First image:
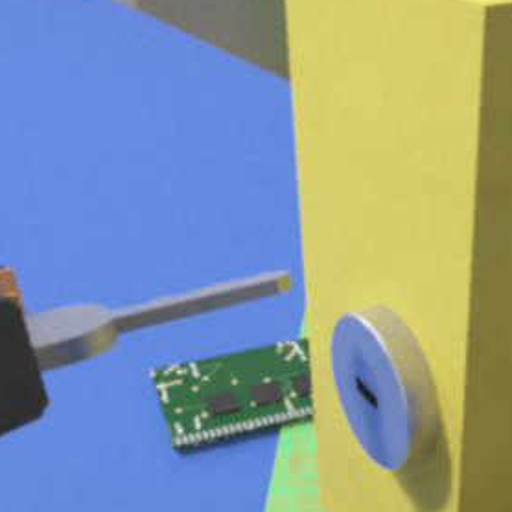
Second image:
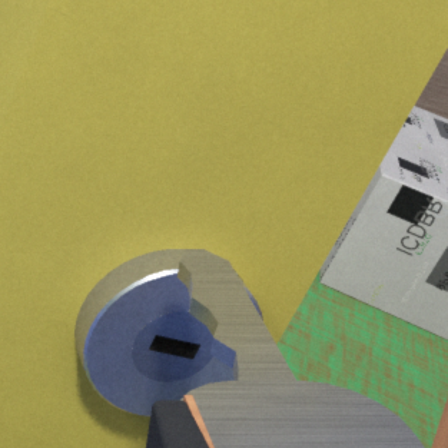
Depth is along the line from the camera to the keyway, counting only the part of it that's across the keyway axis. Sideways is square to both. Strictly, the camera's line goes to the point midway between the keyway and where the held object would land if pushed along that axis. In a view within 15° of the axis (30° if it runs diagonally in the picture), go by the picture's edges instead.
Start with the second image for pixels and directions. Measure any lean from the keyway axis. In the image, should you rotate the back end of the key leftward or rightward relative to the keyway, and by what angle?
Rightward, 3°

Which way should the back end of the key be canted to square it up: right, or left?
It should be canted right.

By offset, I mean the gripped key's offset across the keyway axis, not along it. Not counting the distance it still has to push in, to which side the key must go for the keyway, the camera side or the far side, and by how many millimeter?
To the far side, 20.1 mm.

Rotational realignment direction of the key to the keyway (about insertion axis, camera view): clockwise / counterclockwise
clockwise

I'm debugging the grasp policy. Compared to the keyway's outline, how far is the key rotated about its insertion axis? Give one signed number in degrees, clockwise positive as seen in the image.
-17°

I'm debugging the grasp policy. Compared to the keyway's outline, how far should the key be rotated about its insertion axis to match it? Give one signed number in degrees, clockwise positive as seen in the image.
17°
